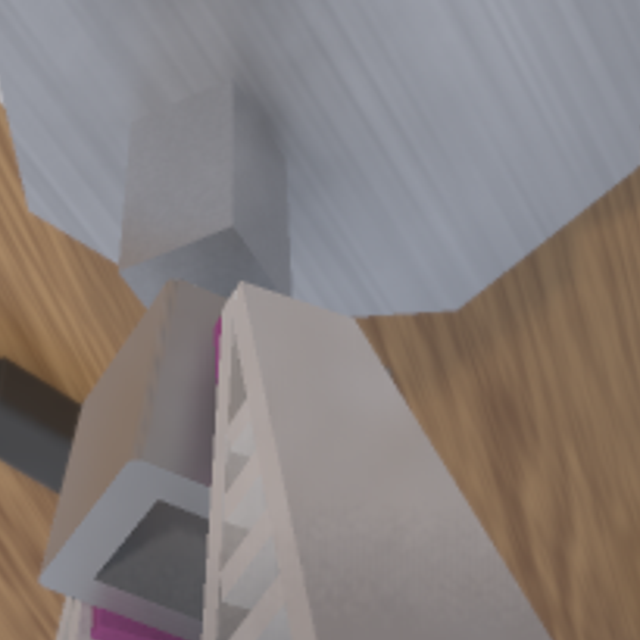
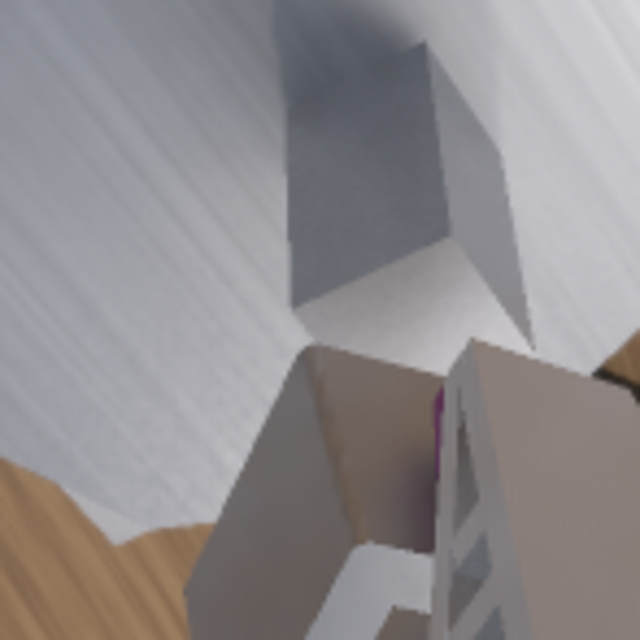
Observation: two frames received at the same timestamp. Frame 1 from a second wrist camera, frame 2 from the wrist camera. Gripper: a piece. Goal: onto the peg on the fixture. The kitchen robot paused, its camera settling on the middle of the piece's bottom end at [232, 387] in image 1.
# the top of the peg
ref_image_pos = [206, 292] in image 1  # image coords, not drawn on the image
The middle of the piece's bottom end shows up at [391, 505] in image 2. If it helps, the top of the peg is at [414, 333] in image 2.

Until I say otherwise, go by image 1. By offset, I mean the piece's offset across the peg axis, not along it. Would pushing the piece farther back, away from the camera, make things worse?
No

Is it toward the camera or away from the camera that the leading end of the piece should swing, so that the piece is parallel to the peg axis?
Away

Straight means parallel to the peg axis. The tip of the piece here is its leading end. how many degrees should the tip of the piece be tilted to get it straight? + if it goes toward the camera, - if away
-5°

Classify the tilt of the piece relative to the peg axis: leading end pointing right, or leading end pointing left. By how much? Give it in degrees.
Right, 7°
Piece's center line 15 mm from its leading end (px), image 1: [210, 522]
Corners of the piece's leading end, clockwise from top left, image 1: [171, 272], [397, 368], [285, 489], [80, 405]
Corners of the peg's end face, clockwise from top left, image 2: [290, 310], [451, 235], [536, 354], [380, 424]
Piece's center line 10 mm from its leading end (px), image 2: [420, 605]
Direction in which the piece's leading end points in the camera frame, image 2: [-0.17, -0.50, 0.85]
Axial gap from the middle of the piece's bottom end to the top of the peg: 15.5 mm
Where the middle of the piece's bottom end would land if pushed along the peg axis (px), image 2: [379, 356]
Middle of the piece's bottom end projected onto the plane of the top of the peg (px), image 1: [232, 276]

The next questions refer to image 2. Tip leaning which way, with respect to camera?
Away from the camera.

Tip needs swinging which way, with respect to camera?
Toward the camera.
